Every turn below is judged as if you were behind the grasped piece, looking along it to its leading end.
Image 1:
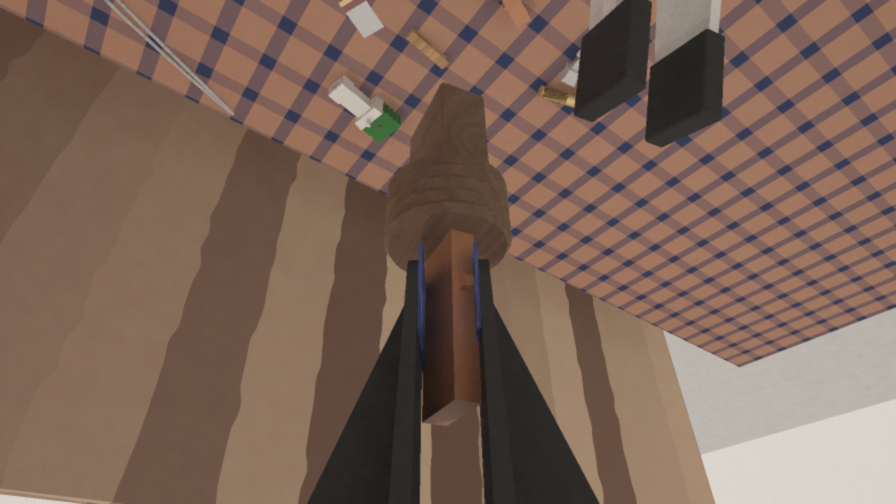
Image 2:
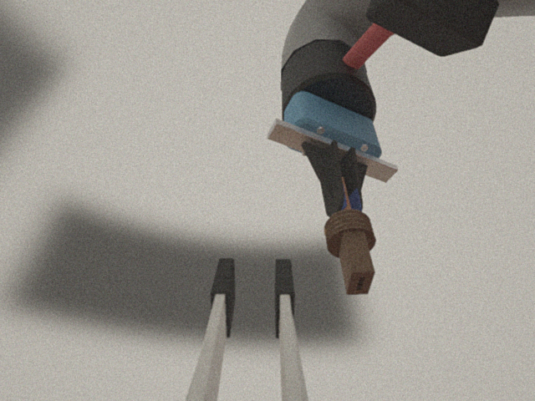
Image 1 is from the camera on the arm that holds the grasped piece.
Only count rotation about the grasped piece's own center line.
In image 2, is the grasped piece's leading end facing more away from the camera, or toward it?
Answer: Toward
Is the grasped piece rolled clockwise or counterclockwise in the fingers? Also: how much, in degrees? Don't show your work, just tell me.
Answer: Clockwise, 25 deg
